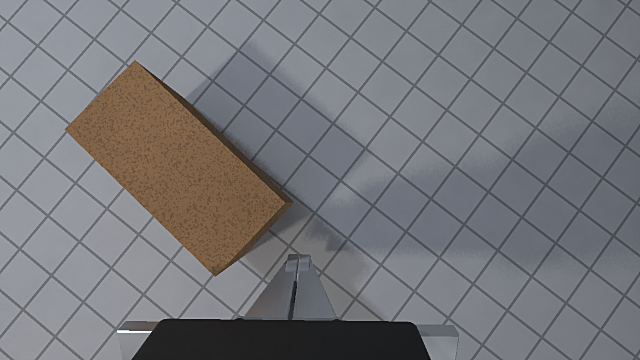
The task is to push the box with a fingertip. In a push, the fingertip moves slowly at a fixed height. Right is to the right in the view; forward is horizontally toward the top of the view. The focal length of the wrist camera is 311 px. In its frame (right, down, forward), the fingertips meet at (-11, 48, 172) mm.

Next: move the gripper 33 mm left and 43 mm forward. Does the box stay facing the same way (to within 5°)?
No

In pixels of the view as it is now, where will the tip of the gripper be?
(241, 189)

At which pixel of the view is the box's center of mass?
(197, 171)

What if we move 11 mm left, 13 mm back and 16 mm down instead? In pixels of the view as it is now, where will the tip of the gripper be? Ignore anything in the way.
(283, 282)

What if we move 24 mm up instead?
(296, 277)

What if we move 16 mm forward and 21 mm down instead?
(301, 233)
